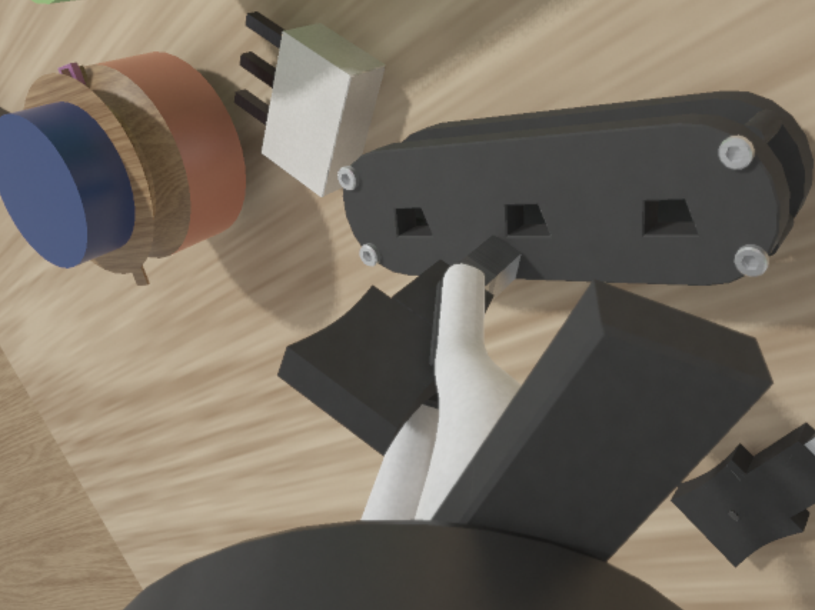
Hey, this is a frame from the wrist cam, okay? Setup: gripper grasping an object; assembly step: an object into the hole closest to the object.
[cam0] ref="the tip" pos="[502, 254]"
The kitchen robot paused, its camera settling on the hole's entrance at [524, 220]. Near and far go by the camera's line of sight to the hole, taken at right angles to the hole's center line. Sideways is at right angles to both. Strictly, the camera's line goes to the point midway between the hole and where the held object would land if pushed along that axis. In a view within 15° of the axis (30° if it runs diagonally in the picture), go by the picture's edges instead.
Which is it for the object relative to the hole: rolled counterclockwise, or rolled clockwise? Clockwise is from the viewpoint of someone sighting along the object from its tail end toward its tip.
clockwise
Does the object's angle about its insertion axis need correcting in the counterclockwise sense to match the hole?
Yes.
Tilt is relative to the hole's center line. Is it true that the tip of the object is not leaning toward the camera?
Yes
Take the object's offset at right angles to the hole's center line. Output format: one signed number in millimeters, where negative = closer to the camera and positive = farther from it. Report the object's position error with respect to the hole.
9.4
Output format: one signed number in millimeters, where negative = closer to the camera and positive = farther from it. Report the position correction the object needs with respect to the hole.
-9.4
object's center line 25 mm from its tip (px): [442, 307]
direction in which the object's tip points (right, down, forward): [0.44, -0.32, 0.84]
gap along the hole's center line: 0.7 mm
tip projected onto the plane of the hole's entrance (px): [504, 253]
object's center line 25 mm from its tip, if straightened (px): [429, 308]
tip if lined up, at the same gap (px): [522, 221]
